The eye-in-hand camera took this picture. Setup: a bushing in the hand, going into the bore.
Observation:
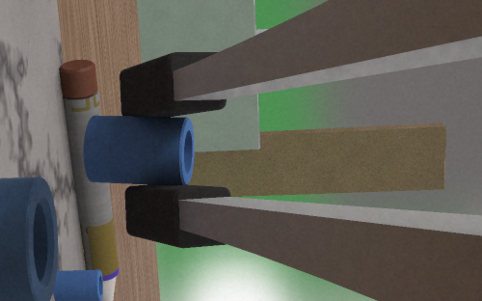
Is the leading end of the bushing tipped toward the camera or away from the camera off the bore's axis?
away
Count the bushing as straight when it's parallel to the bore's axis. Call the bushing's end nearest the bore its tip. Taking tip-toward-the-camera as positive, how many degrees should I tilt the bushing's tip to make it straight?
7.5 degrees
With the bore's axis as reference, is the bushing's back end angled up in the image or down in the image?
down
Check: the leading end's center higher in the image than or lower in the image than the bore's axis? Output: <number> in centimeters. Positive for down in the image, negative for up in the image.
-1.7
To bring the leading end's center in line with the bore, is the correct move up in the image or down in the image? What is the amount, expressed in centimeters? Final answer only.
down, 1.7 cm
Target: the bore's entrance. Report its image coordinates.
(44, 241)
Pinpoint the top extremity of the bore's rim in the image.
(42, 202)
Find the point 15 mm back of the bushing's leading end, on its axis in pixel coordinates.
(173, 151)
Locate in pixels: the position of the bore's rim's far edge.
(52, 239)
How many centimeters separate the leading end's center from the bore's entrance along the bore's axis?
1.0 cm
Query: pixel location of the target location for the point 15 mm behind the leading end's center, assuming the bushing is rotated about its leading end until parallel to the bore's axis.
(174, 145)
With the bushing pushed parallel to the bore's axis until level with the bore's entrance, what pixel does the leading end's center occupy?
(39, 151)
